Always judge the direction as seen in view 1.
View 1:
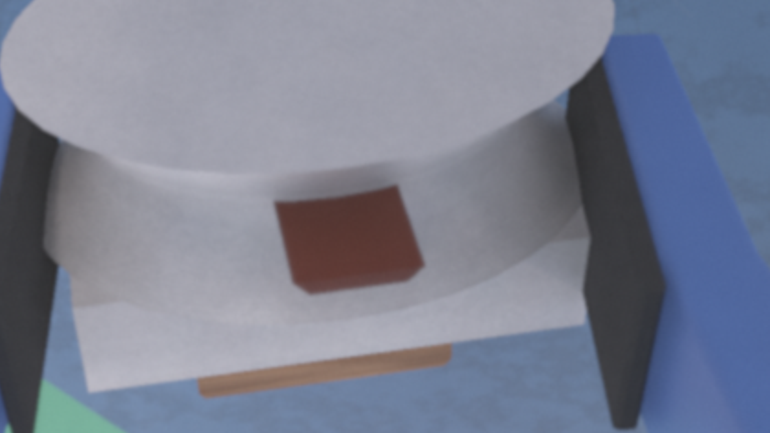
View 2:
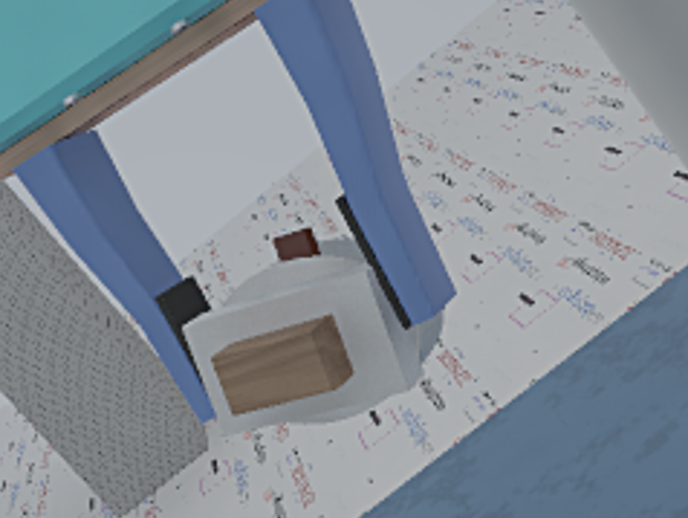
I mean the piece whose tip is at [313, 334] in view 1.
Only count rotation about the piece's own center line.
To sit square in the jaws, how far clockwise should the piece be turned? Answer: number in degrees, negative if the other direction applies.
8.9
